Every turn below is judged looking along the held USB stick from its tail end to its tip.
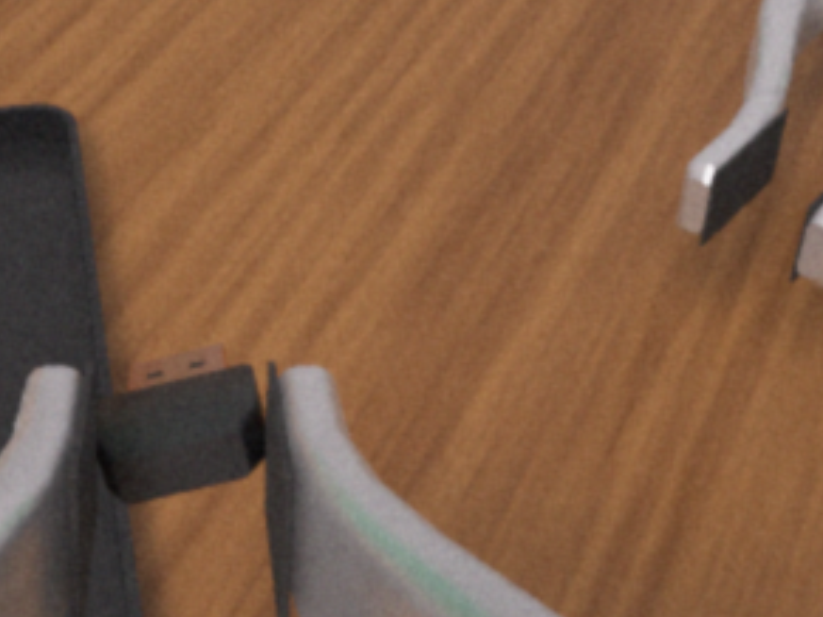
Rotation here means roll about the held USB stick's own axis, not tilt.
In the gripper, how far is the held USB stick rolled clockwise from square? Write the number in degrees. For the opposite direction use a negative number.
-14.5
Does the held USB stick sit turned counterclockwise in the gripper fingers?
yes
